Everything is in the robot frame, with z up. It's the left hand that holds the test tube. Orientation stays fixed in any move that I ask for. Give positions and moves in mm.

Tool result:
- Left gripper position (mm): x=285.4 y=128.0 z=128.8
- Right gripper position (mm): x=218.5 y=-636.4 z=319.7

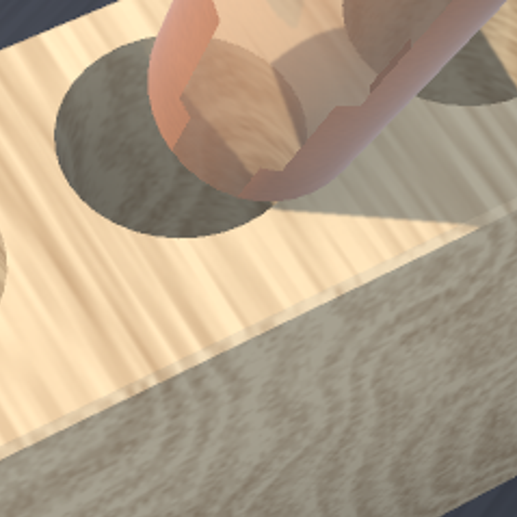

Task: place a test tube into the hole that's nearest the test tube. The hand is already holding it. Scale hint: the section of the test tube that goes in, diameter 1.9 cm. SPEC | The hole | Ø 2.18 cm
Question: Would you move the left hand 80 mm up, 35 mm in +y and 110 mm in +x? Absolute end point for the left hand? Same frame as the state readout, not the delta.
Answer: x=395.4 y=163.0 z=208.8

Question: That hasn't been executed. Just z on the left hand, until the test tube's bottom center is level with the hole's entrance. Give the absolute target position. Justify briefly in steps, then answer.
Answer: Now at x=285.4 y=128.0 z=128.8
Move by x=0.0 y=0.0 z=-5.3
x: 285.4 + 0.0 = 285.4
y: 128.0 + 0.0 = 128.0
z: 128.8 - 5.3 = 123.5
Answer: x=285.4 y=128.0 z=123.5
